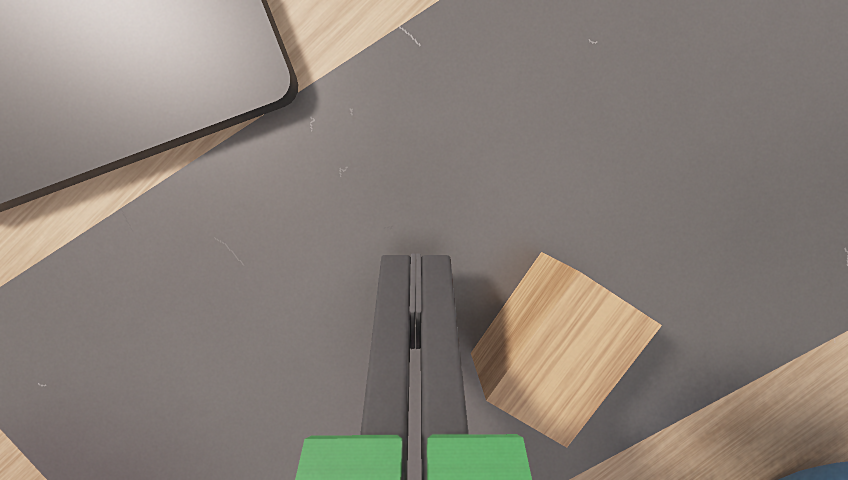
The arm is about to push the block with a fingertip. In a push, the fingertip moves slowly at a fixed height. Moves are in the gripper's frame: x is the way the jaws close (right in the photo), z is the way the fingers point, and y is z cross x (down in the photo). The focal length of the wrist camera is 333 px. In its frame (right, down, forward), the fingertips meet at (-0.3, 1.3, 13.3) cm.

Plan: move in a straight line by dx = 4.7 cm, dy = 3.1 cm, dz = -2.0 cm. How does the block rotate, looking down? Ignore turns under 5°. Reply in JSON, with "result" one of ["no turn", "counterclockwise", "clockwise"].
{"result": "counterclockwise"}

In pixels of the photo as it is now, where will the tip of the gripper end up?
(526, 359)

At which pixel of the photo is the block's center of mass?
(553, 341)
